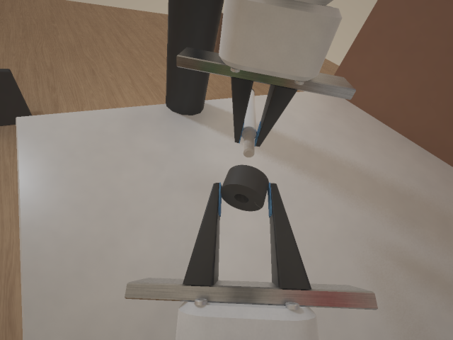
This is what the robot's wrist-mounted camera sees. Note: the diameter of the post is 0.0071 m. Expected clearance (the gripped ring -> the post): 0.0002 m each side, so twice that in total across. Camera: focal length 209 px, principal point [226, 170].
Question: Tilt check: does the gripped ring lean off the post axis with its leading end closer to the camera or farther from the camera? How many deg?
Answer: Closer, 11°
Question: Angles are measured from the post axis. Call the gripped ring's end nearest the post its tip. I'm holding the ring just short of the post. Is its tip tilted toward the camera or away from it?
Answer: Toward the camera.
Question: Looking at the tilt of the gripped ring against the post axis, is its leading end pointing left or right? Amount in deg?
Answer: Right, 14°
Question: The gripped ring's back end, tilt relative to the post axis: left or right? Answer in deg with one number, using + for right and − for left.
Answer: -14
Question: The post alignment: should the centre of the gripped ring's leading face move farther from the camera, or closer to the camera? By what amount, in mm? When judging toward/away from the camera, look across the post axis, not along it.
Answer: Closer, 2 mm
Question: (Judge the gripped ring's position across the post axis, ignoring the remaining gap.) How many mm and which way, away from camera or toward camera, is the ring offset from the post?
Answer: 2 mm away from the camera.
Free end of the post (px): [248, 153]
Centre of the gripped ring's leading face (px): [247, 179]
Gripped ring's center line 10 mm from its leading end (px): [243, 193]
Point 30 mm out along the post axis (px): [248, 186]
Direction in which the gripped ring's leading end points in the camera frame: [0.31, -0.73, 0.61]
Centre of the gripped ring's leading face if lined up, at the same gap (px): [248, 176]
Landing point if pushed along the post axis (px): [248, 156]
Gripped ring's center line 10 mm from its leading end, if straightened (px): [247, 191]
